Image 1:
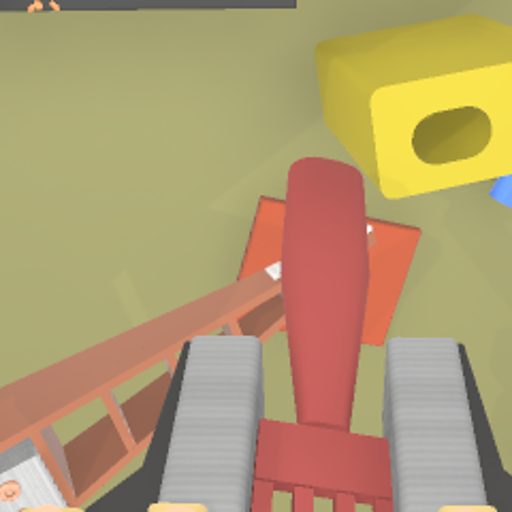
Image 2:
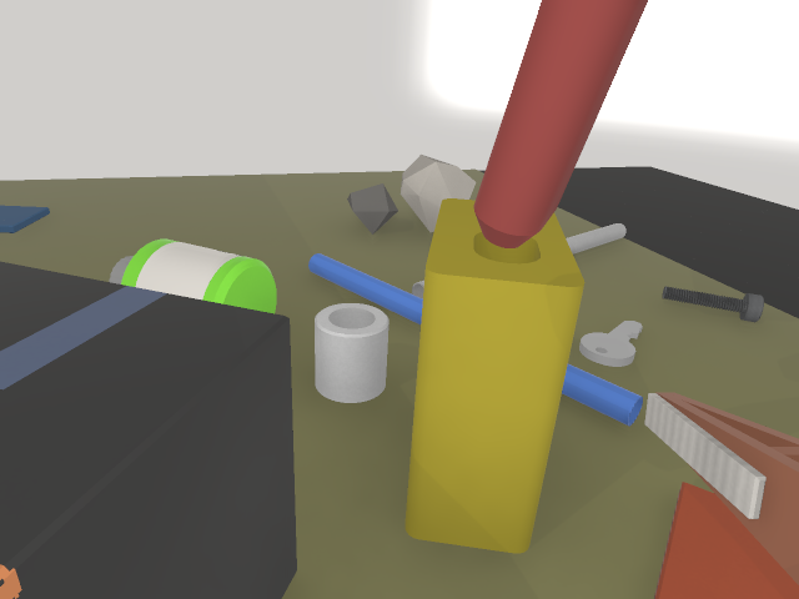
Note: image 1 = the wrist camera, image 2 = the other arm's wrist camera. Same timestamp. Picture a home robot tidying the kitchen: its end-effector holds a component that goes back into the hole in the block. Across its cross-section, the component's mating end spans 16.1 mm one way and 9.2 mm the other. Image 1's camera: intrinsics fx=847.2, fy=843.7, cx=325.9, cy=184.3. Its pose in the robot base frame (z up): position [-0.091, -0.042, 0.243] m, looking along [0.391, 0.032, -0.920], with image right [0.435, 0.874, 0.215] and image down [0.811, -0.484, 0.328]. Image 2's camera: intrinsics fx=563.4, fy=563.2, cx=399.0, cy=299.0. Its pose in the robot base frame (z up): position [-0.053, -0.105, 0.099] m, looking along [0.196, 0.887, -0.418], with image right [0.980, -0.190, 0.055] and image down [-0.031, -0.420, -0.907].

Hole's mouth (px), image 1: (452, 135)
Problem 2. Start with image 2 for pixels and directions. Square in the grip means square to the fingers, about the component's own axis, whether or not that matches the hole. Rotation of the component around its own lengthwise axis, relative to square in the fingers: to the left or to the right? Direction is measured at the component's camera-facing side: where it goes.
Left
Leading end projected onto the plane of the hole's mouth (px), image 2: (495, 316)
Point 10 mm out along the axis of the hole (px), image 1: (468, 147)
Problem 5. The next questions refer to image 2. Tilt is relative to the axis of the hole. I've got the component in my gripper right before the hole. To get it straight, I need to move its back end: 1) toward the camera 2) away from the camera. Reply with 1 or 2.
2
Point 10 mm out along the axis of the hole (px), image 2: (513, 196)
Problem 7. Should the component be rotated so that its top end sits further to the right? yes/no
no
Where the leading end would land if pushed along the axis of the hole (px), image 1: (313, 151)
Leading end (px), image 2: (507, 230)
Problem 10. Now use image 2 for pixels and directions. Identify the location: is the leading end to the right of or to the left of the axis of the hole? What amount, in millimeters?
Left, 0.2 mm
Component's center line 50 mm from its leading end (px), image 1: (324, 325)
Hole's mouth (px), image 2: (506, 245)
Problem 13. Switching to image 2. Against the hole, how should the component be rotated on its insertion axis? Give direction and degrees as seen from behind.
Anticlockwise 20°
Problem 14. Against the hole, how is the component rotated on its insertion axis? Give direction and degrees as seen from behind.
Clockwise 20°
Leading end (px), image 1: (325, 169)
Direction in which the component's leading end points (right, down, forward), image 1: [0.00, -0.53, 0.85]
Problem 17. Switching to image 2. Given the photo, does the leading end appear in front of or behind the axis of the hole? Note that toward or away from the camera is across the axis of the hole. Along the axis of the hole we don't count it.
In front
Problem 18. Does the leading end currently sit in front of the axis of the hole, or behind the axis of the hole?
In front
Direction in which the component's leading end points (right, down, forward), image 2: [-0.20, 0.75, 0.63]
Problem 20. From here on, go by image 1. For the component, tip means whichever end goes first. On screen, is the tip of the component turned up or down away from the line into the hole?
up
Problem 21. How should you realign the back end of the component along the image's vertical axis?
Tilt it up
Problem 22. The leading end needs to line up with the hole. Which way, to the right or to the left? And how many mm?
Right, 33.3 mm
